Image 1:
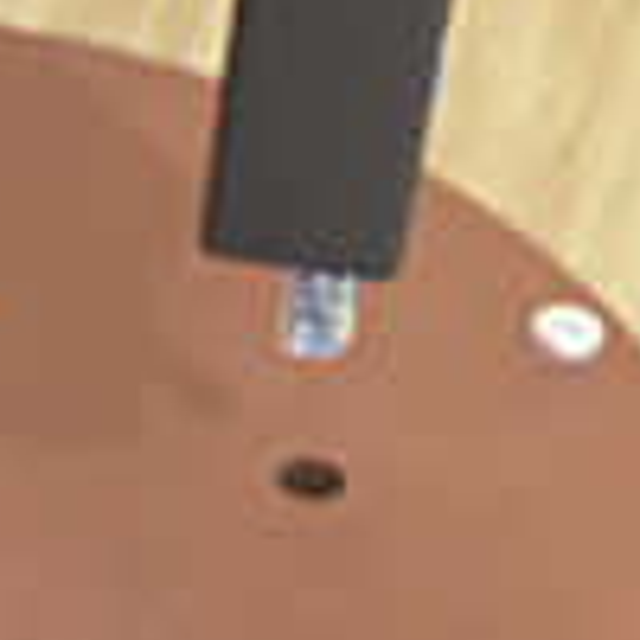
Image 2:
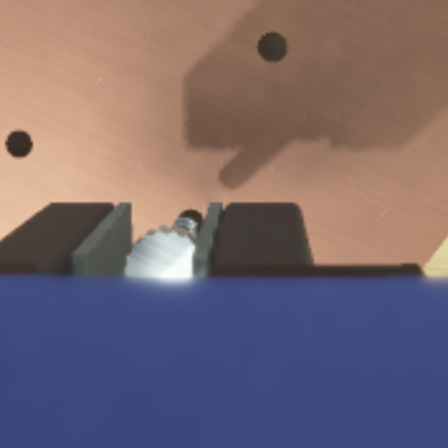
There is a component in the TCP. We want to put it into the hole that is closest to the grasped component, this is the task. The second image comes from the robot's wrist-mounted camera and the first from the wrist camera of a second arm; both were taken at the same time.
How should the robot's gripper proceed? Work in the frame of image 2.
Move the component 2 mm down in the image. Then push it straight in.
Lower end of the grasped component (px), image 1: (313, 340)
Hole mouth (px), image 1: (310, 479)
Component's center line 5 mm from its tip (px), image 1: (321, 294)
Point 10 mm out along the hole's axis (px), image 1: (326, 391)
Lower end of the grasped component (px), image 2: (183, 230)
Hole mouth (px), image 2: (190, 223)
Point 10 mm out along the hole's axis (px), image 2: (186, 234)
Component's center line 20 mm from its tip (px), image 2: (173, 256)
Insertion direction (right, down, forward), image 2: [0.00, -0.19, 0.98]
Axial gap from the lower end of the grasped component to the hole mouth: 15 mm
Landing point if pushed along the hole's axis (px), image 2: (190, 214)
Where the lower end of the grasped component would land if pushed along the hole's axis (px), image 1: (288, 476)
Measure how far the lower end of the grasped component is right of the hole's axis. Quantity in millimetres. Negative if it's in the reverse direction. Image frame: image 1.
-2
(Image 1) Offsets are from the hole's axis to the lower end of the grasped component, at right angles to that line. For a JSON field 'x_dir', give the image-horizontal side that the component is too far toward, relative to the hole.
left
